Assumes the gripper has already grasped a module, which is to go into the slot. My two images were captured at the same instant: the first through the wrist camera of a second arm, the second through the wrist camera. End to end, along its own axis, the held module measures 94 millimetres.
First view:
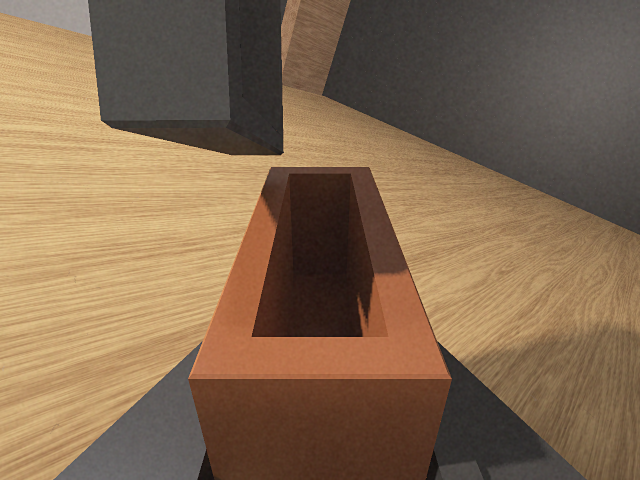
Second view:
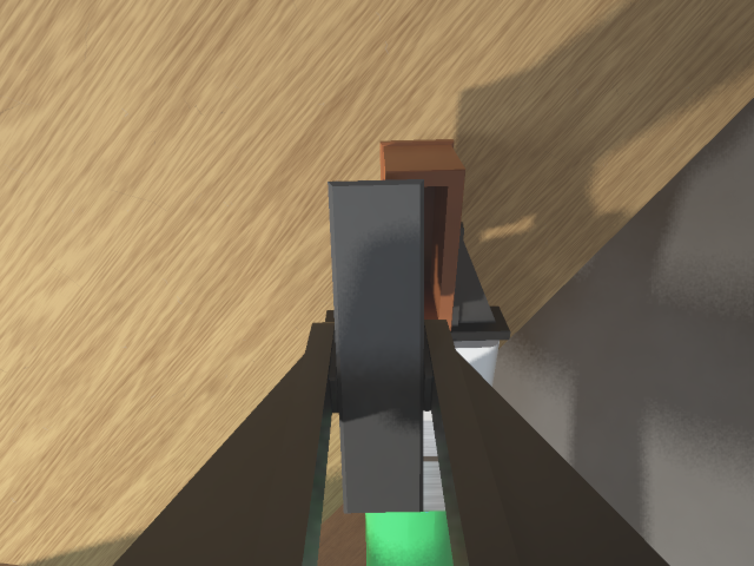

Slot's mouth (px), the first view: (319, 224)
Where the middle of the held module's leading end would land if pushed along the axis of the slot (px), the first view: (238, 210)
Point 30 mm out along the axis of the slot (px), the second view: (430, 300)
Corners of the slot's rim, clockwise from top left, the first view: (289, 173), (350, 173), (388, 337), (251, 337)
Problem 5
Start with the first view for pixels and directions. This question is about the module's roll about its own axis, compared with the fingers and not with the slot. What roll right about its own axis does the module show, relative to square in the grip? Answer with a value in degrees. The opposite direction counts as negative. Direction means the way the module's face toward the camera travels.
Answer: 0.0
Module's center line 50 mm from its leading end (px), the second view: (379, 298)
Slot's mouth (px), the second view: (422, 260)
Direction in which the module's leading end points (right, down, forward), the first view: [0.00, 0.98, 0.18]
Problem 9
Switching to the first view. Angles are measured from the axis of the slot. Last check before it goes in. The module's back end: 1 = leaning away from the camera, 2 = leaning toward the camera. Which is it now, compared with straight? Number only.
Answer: 1
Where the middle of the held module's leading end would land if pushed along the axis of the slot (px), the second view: (378, 247)
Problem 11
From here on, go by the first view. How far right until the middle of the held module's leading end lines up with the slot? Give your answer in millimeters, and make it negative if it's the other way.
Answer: 17.5
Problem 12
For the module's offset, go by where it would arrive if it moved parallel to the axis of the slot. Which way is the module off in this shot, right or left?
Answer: It's off to the left.
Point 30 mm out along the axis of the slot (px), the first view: (319, 66)
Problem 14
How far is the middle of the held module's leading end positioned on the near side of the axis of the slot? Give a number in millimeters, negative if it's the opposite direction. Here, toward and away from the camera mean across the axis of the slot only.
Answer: -9.2
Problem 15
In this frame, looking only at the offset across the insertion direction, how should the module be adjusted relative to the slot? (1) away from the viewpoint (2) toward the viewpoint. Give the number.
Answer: 2
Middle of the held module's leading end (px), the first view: (230, 147)
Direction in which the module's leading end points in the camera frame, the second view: [0.00, -0.23, 0.97]
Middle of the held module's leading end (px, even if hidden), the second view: (379, 264)
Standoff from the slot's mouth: 14.4 mm
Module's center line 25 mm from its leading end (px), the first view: (224, 15)
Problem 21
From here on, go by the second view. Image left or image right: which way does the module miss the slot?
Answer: Image left
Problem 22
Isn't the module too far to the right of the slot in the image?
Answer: No
